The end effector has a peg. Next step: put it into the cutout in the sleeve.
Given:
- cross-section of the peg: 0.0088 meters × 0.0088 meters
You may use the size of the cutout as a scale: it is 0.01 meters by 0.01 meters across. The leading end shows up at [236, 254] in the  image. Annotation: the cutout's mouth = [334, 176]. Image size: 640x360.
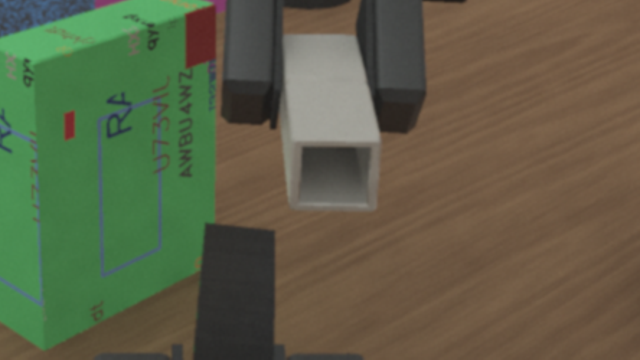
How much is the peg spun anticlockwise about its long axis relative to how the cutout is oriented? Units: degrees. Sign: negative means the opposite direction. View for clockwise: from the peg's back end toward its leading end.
-4
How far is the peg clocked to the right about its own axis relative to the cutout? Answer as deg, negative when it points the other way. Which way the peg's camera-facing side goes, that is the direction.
+4
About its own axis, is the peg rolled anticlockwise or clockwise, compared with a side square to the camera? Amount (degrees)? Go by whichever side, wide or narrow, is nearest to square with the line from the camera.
clockwise, 3 degrees
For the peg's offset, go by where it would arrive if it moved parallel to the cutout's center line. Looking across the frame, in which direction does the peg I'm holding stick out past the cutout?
To the left.
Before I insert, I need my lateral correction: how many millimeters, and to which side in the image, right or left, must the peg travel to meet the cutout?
14 mm, right
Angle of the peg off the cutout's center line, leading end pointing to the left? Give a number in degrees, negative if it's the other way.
-3
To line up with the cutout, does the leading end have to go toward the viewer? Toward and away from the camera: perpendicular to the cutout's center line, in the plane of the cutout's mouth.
no
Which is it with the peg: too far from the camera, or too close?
Too close to the camera, 8 mm.
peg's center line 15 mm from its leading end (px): [232, 337]
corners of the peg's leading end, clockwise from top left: [204, 222], [275, 230], [268, 285], [199, 277]
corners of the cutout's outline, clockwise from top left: [302, 147], [371, 148], [367, 205], [299, 203]
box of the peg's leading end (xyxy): [199, 222, 275, 285]
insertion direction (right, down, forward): [0.05, -0.42, 0.90]
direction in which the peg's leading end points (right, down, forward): [0.11, -0.43, 0.90]
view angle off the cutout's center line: 35 degrees
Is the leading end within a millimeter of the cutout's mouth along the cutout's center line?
no
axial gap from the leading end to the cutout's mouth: 27 mm
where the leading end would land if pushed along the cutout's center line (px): [232, 138]
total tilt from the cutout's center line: 3 degrees
